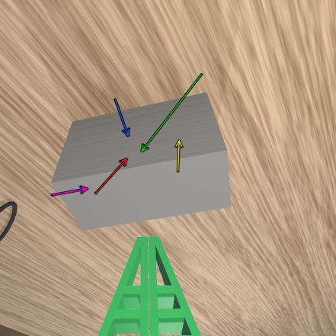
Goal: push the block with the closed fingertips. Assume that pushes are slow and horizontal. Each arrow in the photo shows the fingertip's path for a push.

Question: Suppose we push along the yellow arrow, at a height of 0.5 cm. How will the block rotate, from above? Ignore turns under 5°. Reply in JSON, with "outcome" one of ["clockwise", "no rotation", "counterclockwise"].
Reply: {"outcome": "counterclockwise"}
